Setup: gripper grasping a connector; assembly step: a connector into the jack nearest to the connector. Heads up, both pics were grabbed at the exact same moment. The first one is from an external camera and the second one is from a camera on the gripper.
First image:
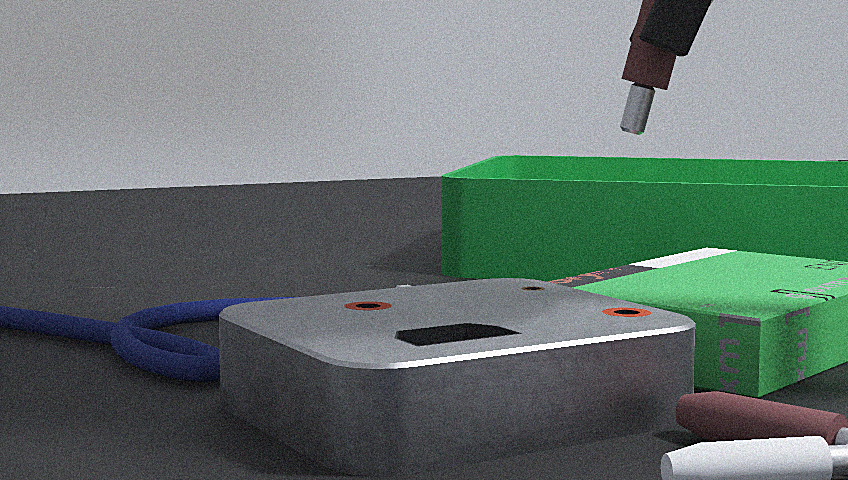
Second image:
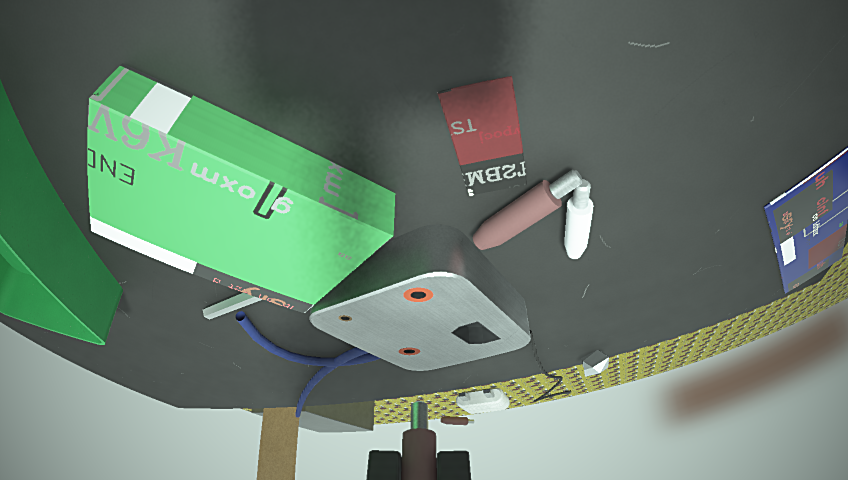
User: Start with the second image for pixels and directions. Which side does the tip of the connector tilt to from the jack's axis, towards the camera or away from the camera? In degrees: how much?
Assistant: Away, 14°
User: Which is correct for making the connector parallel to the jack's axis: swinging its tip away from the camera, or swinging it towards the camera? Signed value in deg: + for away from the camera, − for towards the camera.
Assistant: -14
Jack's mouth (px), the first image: [626, 312]
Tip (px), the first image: [630, 132]
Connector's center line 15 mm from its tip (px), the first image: [649, 66]
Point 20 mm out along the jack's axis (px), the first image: [628, 223]
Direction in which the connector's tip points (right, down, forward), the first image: [-0.25, 0.96, 0.13]
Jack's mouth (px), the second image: [418, 295]
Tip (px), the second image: [419, 403]
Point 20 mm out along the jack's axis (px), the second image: [418, 346]
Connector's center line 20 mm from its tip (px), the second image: [419, 461]
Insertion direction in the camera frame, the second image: [-0.02, -0.80, 0.60]
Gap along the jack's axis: 40.2 mm
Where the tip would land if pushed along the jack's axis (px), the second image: [418, 294]
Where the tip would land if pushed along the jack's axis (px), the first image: [627, 312]
